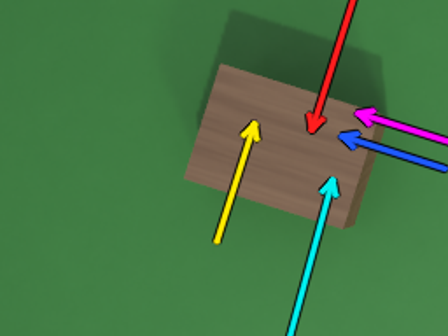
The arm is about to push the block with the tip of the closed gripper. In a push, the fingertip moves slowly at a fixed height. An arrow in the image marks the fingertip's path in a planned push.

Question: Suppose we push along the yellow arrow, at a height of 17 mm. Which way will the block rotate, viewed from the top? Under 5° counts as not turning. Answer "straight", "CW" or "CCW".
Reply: CW
